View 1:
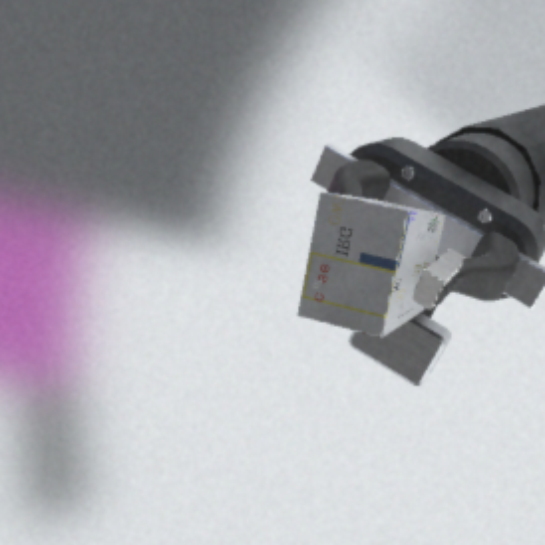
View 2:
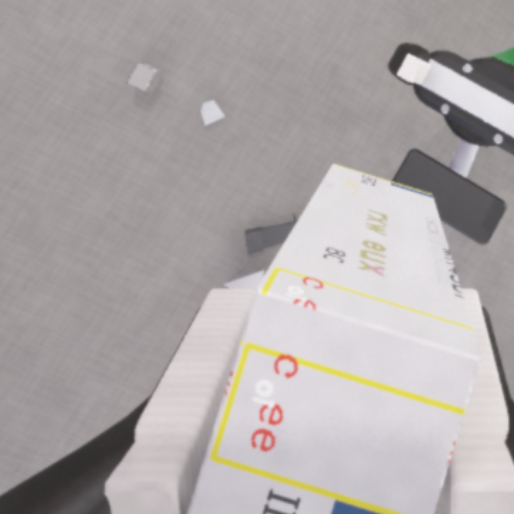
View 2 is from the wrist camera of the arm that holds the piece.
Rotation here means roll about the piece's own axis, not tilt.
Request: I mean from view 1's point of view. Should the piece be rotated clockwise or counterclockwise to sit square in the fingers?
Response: Clockwise
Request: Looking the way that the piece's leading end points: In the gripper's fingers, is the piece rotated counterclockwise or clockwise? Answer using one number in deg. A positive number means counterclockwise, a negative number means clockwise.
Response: -17
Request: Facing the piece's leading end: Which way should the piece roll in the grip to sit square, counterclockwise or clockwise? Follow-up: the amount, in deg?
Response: Clockwise, 17°
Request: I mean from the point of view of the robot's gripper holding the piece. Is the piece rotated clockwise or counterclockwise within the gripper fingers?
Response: Clockwise
